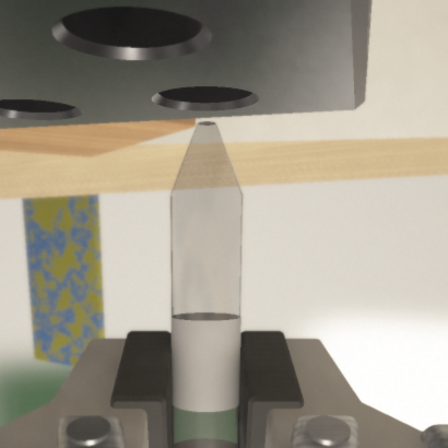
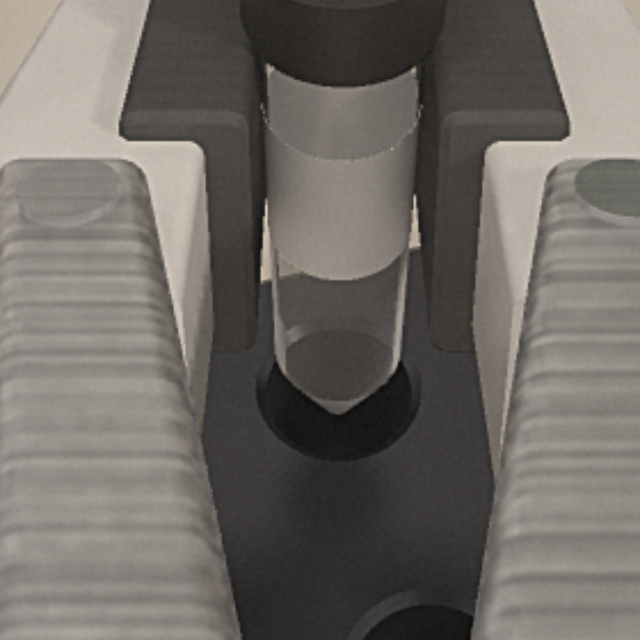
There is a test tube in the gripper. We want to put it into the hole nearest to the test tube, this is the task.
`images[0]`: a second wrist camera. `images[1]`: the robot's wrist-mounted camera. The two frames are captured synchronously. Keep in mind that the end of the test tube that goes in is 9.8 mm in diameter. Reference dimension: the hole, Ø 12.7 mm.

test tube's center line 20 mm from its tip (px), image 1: (206, 280)
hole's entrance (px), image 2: (338, 385)
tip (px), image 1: (206, 123)
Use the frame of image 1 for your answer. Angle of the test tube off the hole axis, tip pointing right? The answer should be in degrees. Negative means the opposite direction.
0
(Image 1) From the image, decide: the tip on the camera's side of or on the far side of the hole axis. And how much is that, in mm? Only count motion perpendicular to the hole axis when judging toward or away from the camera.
3.6 mm to the camera's side
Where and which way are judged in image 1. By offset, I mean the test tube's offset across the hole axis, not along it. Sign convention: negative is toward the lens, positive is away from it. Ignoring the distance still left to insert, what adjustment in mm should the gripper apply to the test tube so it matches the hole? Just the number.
3.6
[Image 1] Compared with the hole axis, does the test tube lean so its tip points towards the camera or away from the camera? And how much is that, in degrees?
1° away
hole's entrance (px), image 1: (205, 99)
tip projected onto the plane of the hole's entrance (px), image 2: (336, 422)
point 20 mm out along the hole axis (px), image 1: (204, 252)
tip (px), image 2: (337, 400)
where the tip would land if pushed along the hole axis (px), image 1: (206, 93)
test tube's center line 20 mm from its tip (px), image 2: (339, 262)
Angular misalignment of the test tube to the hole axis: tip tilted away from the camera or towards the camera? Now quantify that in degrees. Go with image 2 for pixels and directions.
1° away
